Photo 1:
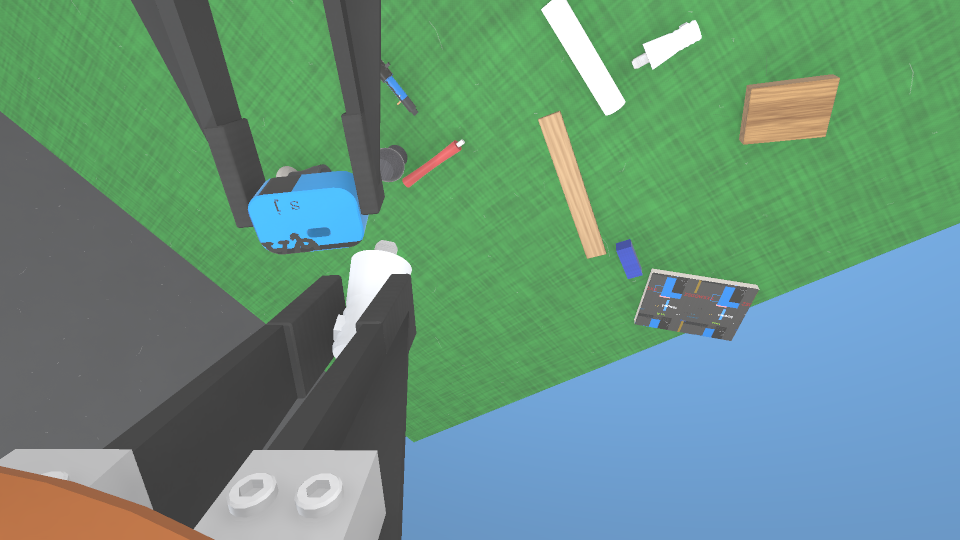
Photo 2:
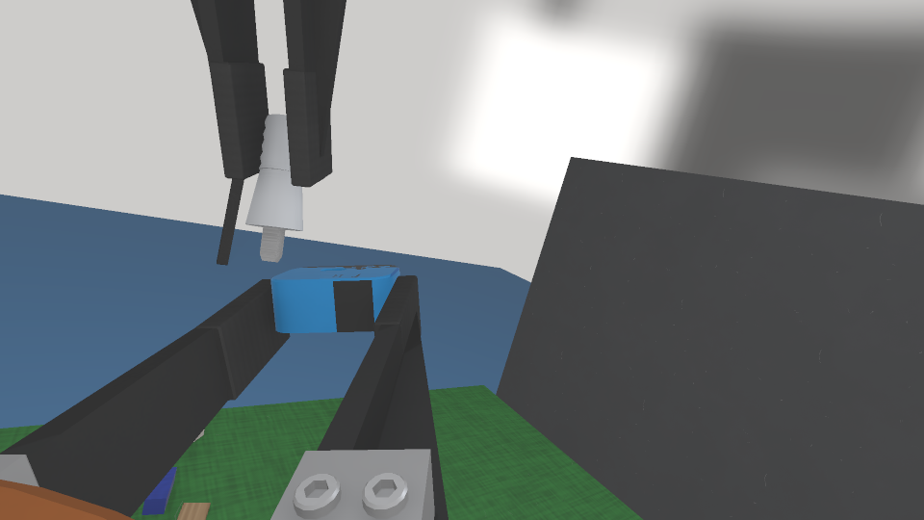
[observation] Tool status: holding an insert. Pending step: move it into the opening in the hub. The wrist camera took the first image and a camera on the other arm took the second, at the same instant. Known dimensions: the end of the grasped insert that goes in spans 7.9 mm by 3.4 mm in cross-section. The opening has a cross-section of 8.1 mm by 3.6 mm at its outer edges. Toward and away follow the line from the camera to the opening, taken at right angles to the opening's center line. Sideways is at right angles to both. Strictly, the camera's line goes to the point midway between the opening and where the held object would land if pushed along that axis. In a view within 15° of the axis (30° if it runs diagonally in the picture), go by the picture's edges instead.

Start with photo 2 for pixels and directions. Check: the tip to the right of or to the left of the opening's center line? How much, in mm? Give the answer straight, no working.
19.5 mm left
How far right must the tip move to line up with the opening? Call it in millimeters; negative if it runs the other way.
+19.5
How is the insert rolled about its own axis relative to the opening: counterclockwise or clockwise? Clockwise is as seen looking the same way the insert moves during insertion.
Clockwise
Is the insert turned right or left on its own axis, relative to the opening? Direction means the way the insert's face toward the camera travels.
Left
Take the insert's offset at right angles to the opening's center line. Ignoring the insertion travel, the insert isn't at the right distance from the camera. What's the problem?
It's too far from the camera.
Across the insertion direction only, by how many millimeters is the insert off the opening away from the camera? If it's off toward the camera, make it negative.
+14.7 mm
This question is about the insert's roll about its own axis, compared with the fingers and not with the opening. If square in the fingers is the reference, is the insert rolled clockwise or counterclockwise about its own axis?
Clockwise
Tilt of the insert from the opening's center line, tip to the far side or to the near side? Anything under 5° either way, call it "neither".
Near side
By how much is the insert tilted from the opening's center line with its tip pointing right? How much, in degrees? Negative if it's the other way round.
-11
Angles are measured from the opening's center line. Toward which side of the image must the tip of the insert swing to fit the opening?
Right
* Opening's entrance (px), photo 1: (318, 232)
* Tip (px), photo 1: (387, 243)
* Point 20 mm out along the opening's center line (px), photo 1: (306, 263)
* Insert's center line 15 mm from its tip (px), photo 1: (379, 272)
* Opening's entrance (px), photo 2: (333, 269)
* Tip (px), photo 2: (270, 261)
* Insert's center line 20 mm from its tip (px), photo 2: (277, 203)
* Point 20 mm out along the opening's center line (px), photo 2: (328, 207)
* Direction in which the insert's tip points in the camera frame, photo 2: [-0.12, 0.99, -0.02]
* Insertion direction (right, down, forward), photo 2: [0.03, 0.99, 0.15]
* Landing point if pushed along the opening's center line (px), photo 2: (270, 268)
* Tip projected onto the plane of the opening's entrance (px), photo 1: (388, 240)
